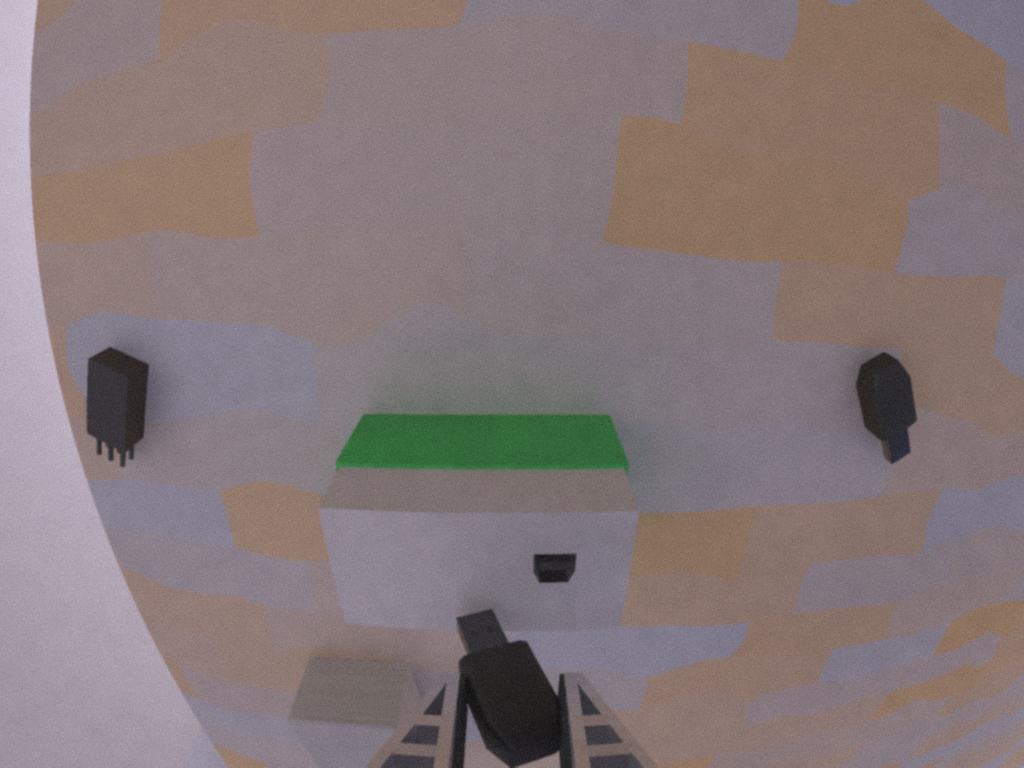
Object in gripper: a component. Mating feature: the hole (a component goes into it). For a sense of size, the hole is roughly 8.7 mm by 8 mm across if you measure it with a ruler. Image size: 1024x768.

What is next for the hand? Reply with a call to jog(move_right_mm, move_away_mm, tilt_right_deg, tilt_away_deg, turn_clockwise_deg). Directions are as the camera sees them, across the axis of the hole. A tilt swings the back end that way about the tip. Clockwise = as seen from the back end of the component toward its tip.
jog(16.9, -13.7, -21, -3, 0)
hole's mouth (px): x=554, y=568
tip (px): x=474, y=623
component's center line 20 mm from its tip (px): x=507, y=694
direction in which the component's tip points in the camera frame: [-0.36, -0.39, 0.85]
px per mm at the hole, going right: 4.9
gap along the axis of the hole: 2.6 mm
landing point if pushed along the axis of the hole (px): x=475, y=614
